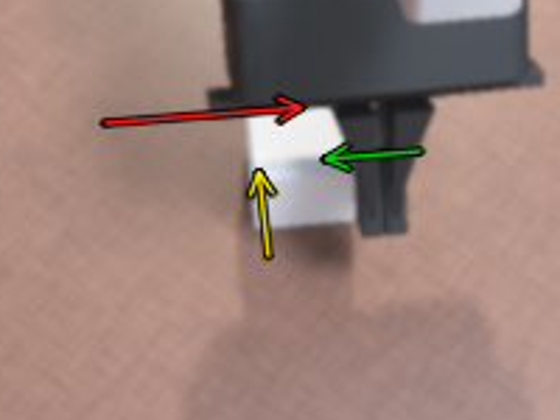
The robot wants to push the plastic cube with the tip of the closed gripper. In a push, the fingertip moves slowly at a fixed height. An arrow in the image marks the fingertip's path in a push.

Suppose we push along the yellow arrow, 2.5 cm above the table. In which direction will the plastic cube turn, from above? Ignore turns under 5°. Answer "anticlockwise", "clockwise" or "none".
clockwise
